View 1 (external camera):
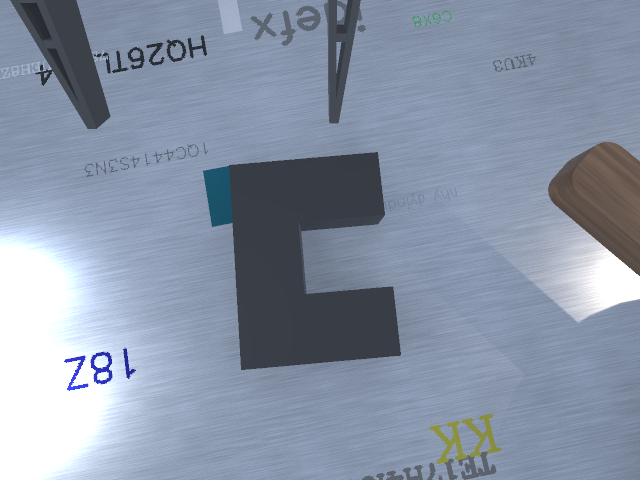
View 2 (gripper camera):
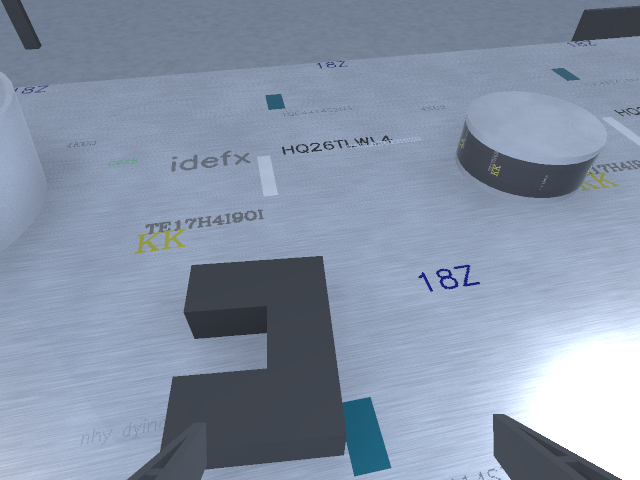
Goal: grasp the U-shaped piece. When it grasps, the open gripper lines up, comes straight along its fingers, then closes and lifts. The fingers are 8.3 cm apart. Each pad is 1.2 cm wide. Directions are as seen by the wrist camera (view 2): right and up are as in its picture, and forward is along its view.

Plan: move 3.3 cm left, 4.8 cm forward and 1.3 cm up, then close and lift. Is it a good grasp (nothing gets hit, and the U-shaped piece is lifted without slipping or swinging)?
Yes.

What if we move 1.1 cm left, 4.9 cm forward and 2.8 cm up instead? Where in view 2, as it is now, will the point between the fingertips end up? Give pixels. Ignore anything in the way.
(315, 312)

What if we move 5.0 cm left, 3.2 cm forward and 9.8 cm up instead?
(207, 131)

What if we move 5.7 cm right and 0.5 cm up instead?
(546, 423)

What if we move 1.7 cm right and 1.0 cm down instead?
(410, 472)

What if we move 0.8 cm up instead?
(350, 412)

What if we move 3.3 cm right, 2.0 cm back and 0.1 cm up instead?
(494, 476)
